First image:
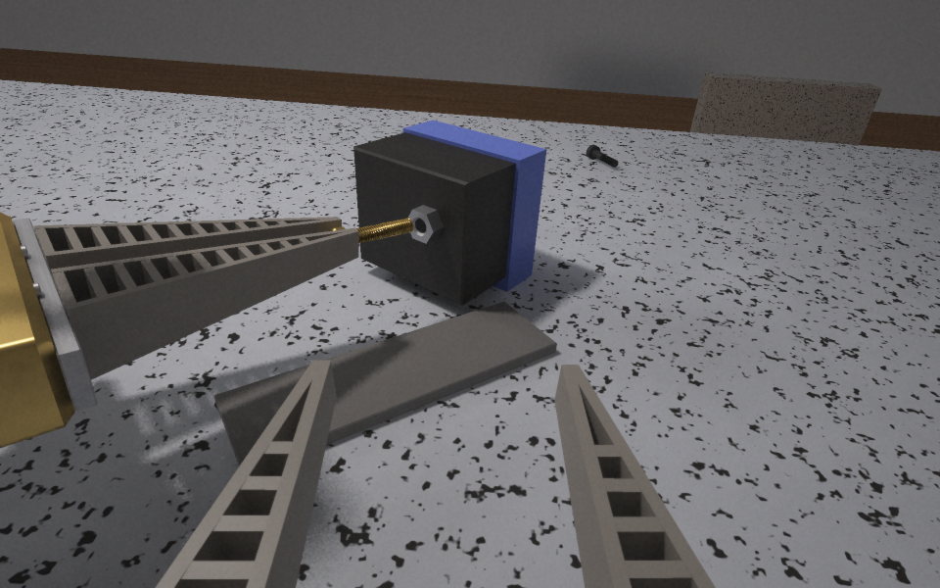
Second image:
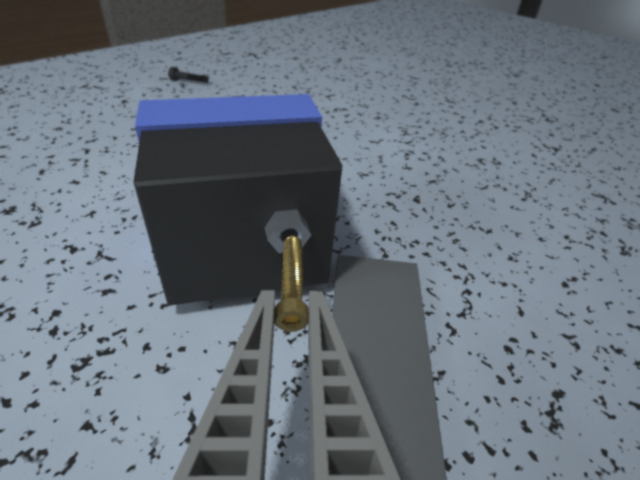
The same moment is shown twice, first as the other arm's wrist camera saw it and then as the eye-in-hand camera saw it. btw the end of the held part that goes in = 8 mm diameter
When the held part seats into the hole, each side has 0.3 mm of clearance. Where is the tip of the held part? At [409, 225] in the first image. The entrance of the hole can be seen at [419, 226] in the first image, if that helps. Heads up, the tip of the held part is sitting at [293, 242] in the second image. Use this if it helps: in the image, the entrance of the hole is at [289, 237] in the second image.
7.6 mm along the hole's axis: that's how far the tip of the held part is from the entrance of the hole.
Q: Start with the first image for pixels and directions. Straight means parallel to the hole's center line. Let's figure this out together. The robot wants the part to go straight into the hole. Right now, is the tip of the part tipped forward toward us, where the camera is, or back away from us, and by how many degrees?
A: Forward toward us, 8 degrees.
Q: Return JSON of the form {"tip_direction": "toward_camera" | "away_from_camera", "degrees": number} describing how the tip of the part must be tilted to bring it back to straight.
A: {"tip_direction": "away_from_camera", "degrees": 8}
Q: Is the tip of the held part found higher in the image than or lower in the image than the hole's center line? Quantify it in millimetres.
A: 3 mm higher
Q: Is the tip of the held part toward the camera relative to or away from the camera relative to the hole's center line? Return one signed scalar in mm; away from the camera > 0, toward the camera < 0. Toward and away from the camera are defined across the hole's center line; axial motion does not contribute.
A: -2
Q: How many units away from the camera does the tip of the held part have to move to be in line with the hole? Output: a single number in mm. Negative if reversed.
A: 2
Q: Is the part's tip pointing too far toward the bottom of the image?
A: Yes
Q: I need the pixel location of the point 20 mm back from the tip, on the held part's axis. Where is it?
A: [378, 231]
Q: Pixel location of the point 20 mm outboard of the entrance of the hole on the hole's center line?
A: [394, 238]
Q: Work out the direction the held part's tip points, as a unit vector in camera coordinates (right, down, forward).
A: [0.75, -0.25, 0.61]
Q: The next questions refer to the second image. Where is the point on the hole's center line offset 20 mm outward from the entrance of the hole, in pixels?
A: [299, 268]
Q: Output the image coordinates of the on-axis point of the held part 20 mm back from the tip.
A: [292, 273]
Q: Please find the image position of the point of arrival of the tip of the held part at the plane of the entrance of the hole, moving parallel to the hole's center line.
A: [289, 231]
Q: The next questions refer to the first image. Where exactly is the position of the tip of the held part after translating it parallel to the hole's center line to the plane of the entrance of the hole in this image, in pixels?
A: [419, 220]
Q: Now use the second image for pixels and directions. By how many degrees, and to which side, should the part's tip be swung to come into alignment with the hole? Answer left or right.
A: 11 degrees, left
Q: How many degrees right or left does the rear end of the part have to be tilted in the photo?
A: 11° right.
